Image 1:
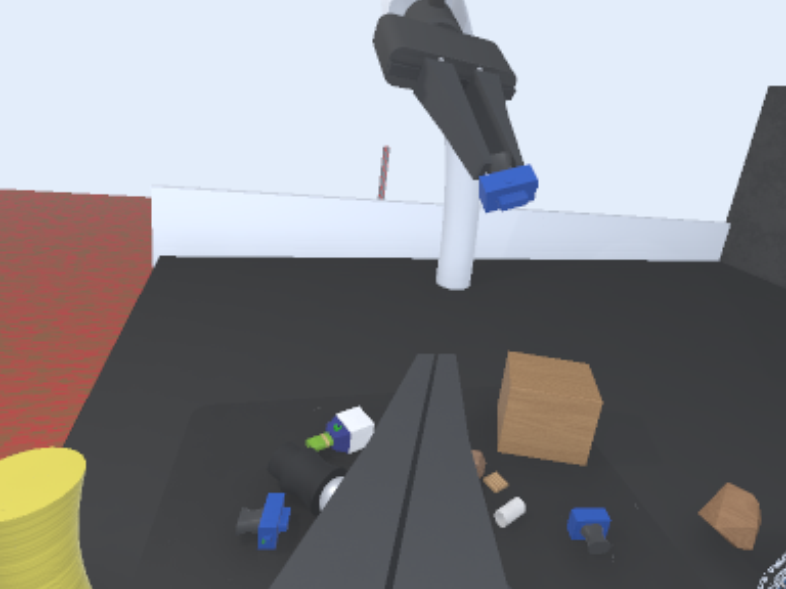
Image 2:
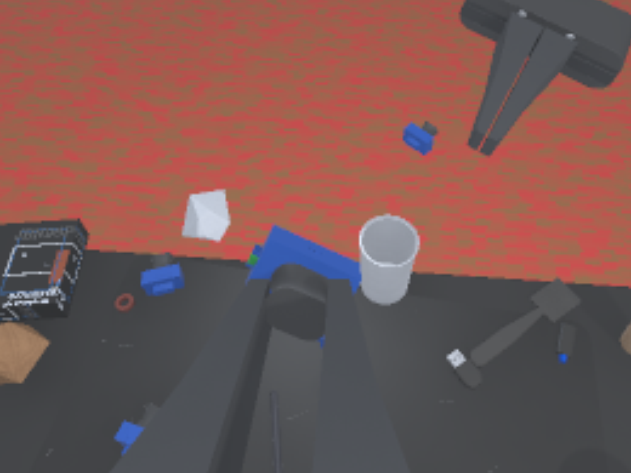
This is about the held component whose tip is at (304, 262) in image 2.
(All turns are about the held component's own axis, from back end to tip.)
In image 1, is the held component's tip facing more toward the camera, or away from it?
Toward
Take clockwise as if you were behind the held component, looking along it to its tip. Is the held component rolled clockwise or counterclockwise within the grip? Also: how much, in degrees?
Clockwise, 26°
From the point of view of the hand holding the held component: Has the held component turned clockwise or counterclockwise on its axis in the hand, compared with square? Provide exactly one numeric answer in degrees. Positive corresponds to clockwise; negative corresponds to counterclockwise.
26
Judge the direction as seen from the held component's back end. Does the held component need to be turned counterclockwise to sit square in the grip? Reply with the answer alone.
Yes
